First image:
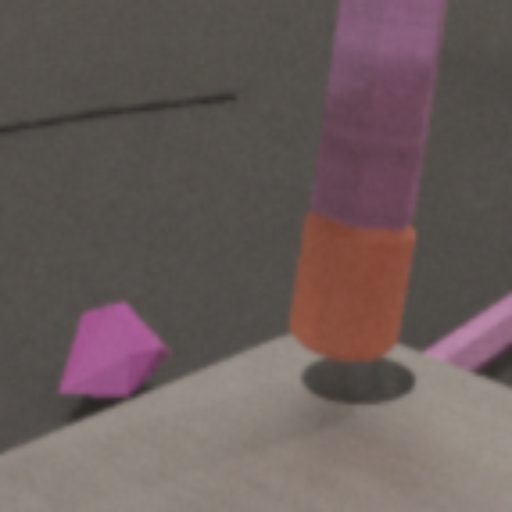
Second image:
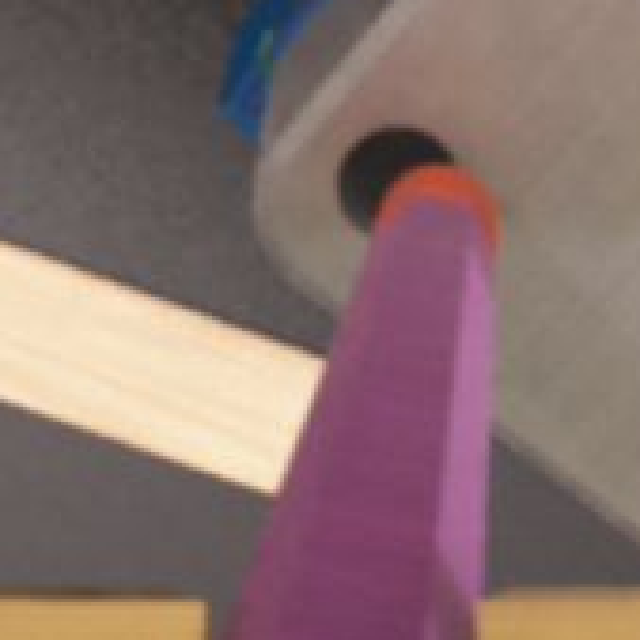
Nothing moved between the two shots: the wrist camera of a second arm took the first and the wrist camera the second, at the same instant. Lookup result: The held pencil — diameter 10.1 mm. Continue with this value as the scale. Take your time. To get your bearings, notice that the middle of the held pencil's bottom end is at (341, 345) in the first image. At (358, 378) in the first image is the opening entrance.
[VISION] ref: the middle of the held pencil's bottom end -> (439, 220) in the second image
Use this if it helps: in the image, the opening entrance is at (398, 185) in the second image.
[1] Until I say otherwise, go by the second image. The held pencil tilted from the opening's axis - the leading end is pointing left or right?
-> right
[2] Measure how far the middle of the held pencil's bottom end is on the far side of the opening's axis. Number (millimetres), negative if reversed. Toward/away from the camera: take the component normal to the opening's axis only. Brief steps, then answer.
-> The second image: leading end at (439, 220), opening at (398, 185)
The first image: leading end at (341, 345), opening at (358, 378)
Let g be the gap along the axis, d the offset away from the second image's camera, and s the offset to the right in the second image
s ≈ 3.1 mm
In the second image it looks 3.4 mm out along the axis: 0.3 g + 0.95 d - 0.03 s = 3.4
In the first image it looks 3.0 mm out along the axis: 0.9 g - 0.06 d - 0.43 s = 3.0
Solving: g = 5.0 mm, d = 2.1 mm
Answer: 2.1
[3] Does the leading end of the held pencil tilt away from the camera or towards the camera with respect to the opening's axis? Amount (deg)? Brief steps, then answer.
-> Leading end at (439, 220)
50 mm back along its center line: (406, 383)
If it were straight, that would be at (484, 483)
The difference has a component of 105.2 px towards the camera
At about 15.08 px/mm, that's 105.2 / 15.08 = 7.0 mm
Its rear end leans asin(7.0 / 50) = 8° that way, so its leading end points away from the camera
Answer: 8° away
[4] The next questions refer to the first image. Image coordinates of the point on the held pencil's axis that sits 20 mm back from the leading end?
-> (374, 135)
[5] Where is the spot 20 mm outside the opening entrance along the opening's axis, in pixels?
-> (364, 179)
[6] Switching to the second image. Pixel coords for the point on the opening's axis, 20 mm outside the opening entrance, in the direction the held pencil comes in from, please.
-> (407, 261)
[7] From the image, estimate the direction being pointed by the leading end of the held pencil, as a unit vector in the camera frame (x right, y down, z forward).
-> [0.10, -0.27, 0.96]
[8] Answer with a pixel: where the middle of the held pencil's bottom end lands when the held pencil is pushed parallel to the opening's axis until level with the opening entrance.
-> (435, 202)
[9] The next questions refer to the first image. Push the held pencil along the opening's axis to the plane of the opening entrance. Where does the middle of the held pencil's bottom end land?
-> (339, 393)
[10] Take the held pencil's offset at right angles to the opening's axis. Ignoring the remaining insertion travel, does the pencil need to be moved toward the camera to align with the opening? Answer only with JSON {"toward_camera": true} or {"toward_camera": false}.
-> {"toward_camera": false}
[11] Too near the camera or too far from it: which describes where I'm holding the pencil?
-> Too near the camera.
